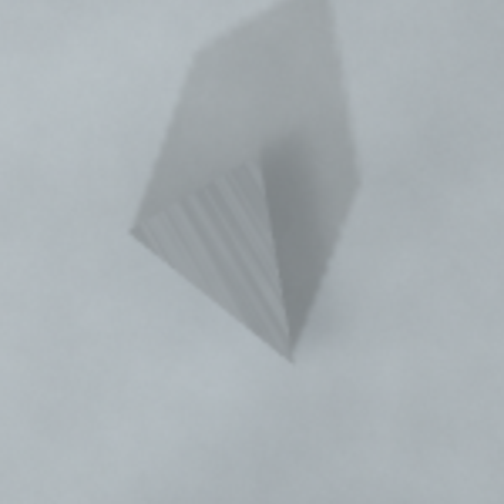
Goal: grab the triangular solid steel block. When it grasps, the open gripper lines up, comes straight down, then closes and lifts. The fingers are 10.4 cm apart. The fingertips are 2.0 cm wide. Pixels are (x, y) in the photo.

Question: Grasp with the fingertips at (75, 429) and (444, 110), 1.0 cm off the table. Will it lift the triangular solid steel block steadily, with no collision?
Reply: Yes
